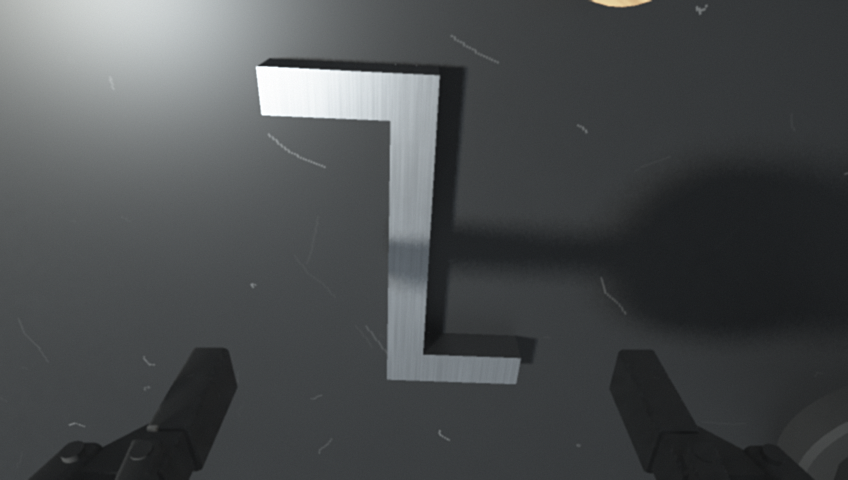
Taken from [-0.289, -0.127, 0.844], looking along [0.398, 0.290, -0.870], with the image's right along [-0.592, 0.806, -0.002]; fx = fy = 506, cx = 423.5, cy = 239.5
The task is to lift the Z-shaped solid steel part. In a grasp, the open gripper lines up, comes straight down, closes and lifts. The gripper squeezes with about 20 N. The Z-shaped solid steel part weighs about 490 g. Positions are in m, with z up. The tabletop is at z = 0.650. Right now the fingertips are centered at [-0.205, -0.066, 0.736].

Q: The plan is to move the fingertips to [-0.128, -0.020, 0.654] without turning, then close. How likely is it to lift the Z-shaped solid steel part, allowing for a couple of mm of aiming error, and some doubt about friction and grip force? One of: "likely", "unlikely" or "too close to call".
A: unlikely
